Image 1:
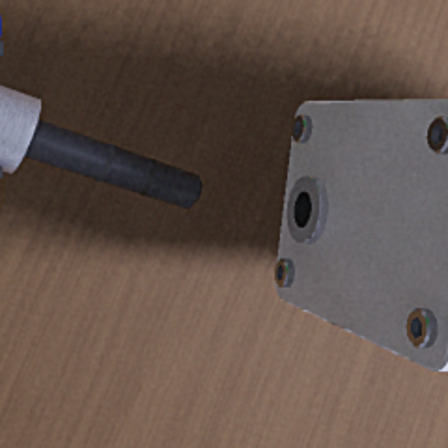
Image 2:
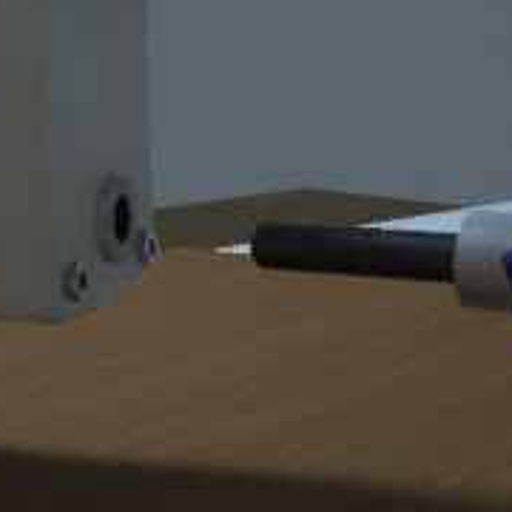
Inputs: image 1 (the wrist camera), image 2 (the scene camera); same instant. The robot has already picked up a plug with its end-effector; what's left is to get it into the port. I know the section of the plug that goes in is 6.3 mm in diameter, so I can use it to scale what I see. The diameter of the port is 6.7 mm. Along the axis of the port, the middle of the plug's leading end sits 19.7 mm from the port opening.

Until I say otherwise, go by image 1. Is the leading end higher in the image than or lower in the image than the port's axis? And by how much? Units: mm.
Higher, 1.1 mm
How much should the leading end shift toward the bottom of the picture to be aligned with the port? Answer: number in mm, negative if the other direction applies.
1.1
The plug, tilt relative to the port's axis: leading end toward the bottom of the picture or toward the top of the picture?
Down
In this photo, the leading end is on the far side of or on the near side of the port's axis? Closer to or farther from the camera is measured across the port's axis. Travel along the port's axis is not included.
Far side
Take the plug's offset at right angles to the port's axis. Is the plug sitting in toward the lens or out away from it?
out
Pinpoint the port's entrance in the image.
[302, 209]
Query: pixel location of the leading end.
[196, 193]
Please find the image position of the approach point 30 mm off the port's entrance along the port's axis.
[142, 195]
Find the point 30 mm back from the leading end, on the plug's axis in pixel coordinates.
[25, 136]
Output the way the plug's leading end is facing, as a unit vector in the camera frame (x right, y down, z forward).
[0.82, 0.35, 0.45]
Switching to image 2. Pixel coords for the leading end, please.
[257, 244]
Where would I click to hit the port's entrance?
[121, 219]
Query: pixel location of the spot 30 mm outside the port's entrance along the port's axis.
[335, 224]
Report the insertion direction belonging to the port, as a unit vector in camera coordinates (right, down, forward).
[-0.94, -0.01, 0.34]
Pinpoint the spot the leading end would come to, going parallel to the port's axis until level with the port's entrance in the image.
[119, 240]
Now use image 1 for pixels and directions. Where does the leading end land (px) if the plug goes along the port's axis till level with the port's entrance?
[296, 202]
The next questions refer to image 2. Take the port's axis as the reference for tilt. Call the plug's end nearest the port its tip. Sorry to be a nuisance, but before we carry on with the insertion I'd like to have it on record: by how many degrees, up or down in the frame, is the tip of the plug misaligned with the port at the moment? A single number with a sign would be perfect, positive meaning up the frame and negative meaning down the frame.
+2°
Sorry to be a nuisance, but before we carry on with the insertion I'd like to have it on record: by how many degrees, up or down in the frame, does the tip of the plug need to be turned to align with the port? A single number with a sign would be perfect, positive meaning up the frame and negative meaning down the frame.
-2°
